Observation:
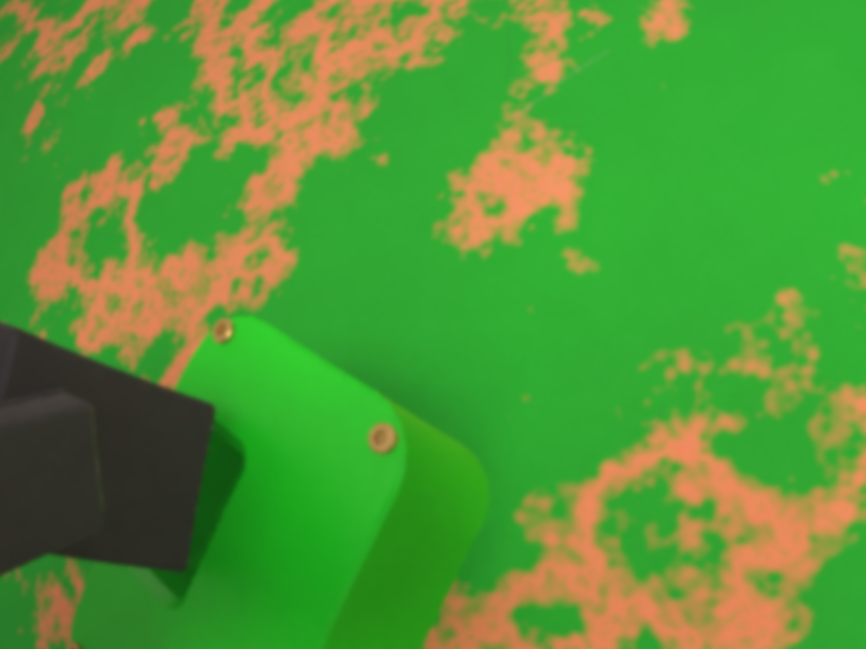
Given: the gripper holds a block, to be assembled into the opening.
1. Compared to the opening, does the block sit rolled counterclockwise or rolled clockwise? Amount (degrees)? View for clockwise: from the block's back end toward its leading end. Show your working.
Across its leading end, its midline runs from (168, 559) to (197, 403)
Matched to the opening, that would run from (157, 549) to (208, 410)
So it's rolled about 16° counterclockwise
=> counterclockwise, 16 degrees

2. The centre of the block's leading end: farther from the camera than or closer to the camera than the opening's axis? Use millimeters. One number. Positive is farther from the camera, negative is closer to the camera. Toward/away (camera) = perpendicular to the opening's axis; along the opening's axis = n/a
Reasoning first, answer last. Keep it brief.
Leading end at (181, 481), opening at (181, 508)
Gap along the axis ≈ 3.8 mm
Pushed straight in, it lands at (196, 486)
Its miss has a component of 10.8 px closer to the camera
Scale that way ≈ 4.21 px/mm
Offset = 10.8 / 4.21 = 2.6 mm
=> -2.6

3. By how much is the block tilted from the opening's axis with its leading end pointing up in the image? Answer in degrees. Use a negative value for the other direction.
4

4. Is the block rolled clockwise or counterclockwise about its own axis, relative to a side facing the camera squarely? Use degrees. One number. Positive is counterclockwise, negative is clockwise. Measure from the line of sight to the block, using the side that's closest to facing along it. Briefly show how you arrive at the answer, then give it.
Across its leading end, its midline runs from (168, 559) to (197, 403)
Square to the camera, that would run from (173, 561) to (192, 402)
So it's rolled about 6° clockwise
=> -6

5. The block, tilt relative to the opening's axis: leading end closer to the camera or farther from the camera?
closer
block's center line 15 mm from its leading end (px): (105, 463)
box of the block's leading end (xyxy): [151, 398, 216, 569]
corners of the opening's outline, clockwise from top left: (194, 416), (241, 456), (173, 602), (129, 555)
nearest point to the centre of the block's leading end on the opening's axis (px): (166, 503)
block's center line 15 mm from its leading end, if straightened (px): (115, 459)
